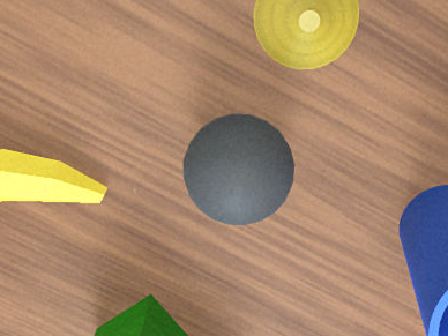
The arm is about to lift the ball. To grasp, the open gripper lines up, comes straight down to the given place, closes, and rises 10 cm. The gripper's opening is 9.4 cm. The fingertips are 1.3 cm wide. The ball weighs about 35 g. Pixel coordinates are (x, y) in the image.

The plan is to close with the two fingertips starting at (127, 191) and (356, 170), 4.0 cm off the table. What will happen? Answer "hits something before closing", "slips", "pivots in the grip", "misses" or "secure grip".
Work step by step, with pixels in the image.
Way in: clear.
The fingers overlap it by 0.8 cm from their tips.
They meet a corner or a slope.
That's too steep for friction to hold.
Answer: slips
